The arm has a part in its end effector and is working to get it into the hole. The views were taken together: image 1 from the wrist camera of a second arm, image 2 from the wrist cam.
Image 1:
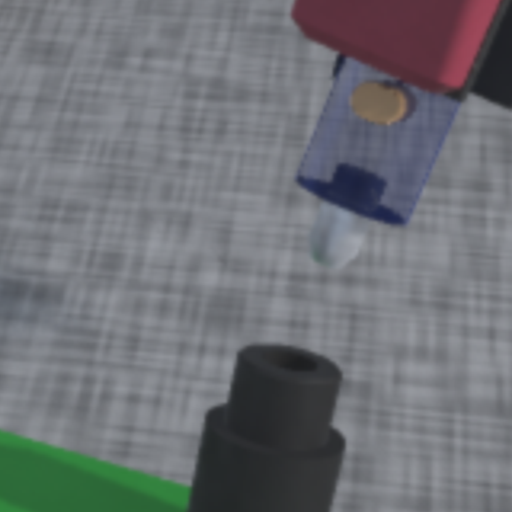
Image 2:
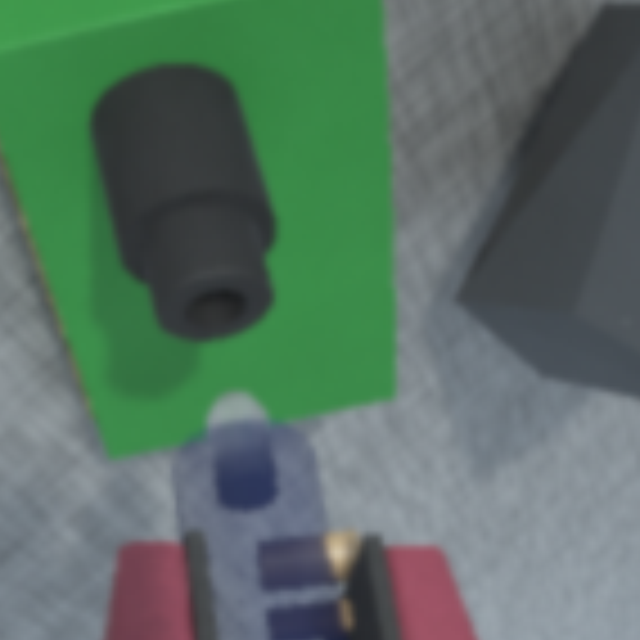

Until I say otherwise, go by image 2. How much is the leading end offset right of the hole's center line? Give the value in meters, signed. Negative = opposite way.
0.000
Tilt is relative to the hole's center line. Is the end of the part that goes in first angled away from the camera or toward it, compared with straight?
away
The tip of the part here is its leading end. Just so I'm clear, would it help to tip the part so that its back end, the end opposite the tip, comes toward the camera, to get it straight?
No
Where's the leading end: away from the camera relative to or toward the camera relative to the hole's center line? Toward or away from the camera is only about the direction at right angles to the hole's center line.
Toward
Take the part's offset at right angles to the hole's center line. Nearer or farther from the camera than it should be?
nearer
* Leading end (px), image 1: (324, 262)
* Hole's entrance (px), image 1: (290, 361)
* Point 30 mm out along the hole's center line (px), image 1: (353, 73)
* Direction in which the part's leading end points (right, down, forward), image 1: [-0.34, 0.88, 0.34]
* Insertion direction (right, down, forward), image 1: [-0.16, 0.92, 0.36]
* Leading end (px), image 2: (234, 404)
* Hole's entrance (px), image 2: (216, 309)
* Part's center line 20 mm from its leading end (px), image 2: (262, 594)
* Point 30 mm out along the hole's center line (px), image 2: (287, 606)
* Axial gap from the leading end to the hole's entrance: 0.011 m
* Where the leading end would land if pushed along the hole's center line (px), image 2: (208, 303)
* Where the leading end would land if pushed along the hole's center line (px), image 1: (302, 362)
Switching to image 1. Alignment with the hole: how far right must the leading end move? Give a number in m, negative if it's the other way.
-0.001
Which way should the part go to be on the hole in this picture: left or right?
left
